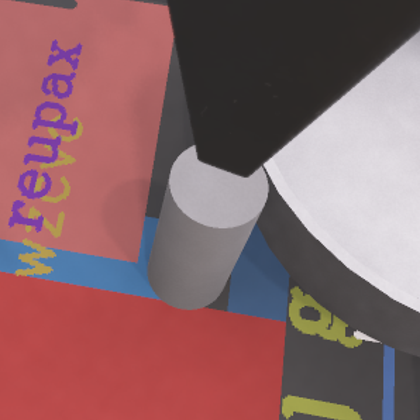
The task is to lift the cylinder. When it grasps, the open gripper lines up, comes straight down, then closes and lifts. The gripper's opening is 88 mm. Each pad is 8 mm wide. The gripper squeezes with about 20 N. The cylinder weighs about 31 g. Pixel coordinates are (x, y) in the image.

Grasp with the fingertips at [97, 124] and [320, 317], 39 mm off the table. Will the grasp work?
Yes.
